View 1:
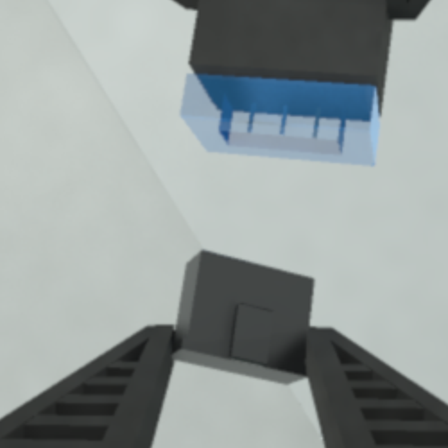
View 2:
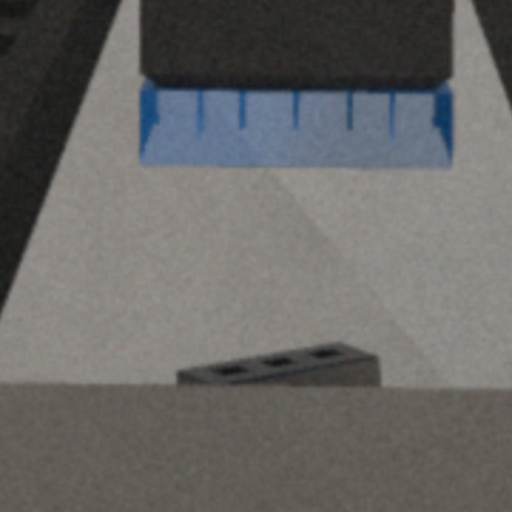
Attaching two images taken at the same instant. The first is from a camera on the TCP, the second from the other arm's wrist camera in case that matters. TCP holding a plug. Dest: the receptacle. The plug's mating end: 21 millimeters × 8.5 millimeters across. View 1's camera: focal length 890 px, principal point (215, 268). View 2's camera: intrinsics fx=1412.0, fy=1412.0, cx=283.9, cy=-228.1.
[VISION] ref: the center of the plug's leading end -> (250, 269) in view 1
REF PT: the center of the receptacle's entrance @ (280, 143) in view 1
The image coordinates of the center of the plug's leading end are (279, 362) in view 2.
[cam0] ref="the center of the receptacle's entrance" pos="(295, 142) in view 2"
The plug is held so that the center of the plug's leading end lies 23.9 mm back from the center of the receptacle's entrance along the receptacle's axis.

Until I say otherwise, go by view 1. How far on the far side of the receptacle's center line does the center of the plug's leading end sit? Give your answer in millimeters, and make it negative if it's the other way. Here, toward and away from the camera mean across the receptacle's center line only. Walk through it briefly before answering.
View 1: leading end at (250, 269), receptacle at (280, 143)
View 2: leading end at (279, 362), receptacle at (295, 142)
Let g be the gap along the axis, d the offset away from view 1's camera, and s the offset to the right in view 1
s ≈ -2.0 mm
In view 1 it looks 22.4 mm out along the axis: 0.96 g + 0.29 d = 22.4
In view 2 it looks 23.5 mm out along the axis: 0.96 g - 0.26 d - 0.05 s = 23.5
Solving: g = 23.9 mm, d = -1.8 mm
Final answer: -1.8
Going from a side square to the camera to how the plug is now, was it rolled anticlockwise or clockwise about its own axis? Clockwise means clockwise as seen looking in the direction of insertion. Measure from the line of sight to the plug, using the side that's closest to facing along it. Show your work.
Across its leading end, its midline runs from (193, 255) to (304, 283)
Square to the camera, that would run from (190, 261) to (310, 278)
So it's rolled about 19° clockwise
Final answer: Clockwise
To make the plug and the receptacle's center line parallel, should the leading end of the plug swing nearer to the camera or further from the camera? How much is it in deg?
10° nearer
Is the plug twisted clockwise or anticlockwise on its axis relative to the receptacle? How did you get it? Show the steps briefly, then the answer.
Across its leading end, its midline runs from (193, 255) to (304, 283)
Matched to the receptacle, that would run from (192, 265) to (310, 274)
So it's rolled about 30° clockwise
Final answer: Clockwise
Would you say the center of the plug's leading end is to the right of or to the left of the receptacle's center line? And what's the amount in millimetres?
2.0 mm left
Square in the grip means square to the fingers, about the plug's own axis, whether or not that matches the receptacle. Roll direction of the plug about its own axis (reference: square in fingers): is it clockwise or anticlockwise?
Clockwise
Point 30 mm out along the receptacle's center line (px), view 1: (256, 307)
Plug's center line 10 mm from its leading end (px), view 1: (242, 324)
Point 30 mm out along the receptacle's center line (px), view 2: (293, 409)
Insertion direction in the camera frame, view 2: [0.01, -1.00, -0.02]
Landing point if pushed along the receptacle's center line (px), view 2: (280, 147)
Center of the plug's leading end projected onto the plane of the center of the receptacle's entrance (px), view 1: (269, 138)
